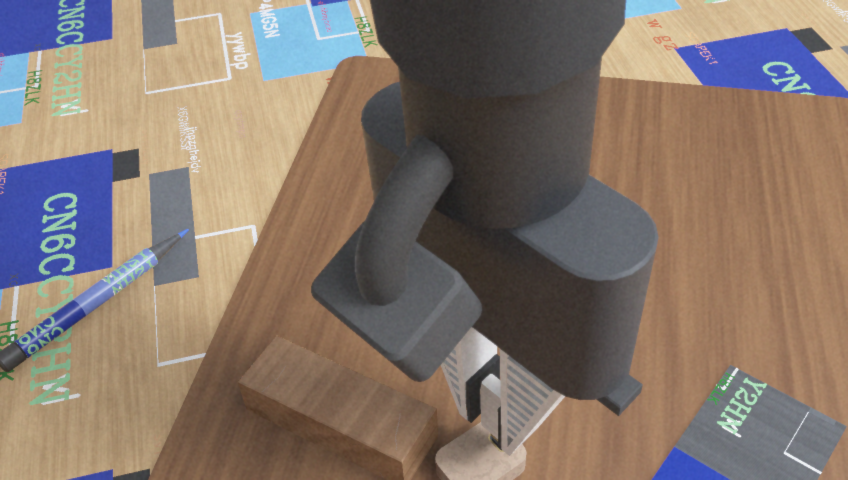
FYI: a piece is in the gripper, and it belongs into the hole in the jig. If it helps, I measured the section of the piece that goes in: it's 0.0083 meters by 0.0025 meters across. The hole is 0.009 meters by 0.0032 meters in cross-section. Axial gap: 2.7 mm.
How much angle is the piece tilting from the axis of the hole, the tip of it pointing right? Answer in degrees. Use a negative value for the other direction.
1

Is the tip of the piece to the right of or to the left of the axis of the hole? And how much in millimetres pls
right, 0.2 mm

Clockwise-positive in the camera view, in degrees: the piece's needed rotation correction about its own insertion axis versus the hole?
9°

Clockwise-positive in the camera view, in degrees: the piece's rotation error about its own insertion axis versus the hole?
-9°

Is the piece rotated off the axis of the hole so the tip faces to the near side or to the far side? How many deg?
far side, 5°

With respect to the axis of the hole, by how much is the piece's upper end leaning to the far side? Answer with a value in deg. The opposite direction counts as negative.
-5
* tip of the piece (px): (498, 438)
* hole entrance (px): (497, 442)
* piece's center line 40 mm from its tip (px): (498, 390)
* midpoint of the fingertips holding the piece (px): (499, 420)
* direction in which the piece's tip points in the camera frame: [0.06, 0.63, 0.77]
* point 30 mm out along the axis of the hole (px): (499, 402)
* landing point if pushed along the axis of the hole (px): (498, 442)
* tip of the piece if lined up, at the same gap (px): (498, 438)
